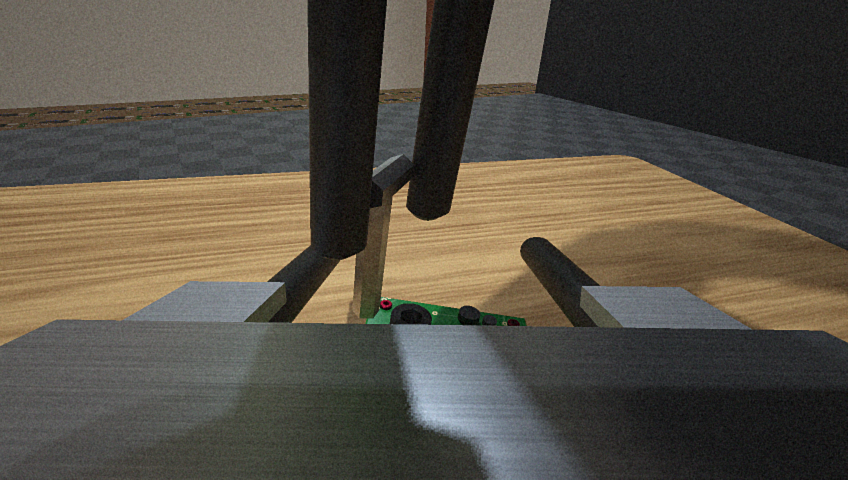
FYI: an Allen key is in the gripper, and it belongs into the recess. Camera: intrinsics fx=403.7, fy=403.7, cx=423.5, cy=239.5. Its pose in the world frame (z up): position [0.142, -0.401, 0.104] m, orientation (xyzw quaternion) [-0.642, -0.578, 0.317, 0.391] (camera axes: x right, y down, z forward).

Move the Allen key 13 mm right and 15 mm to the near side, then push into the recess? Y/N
No. That move goes the wrong way. Tilt the Allen key's rear end 4.2° to the far side, pivoting on its tip. Roll it 18.5° counterclockwise, as seen from its rear end. Move the Allen key 13 mm right and 15 mm to the far side. Then push it straight in.
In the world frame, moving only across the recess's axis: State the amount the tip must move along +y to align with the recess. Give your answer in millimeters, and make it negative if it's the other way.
15
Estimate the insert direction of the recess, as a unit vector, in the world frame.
[-0.02, -0.11, -0.99]
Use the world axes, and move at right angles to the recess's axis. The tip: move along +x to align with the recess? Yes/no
no
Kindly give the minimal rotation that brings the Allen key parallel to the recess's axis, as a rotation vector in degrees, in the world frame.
[-1, -4, 0]
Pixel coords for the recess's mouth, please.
(411, 316)
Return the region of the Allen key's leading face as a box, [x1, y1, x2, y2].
[354, 304, 376, 318]
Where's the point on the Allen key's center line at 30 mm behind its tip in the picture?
(374, 212)
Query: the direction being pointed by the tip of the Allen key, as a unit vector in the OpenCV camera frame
[-0.15, 0.82, 0.55]
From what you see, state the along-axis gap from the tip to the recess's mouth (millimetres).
12 mm
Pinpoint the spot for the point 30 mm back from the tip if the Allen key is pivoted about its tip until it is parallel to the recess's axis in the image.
(376, 207)
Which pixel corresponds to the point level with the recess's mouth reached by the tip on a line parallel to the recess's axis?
(362, 345)
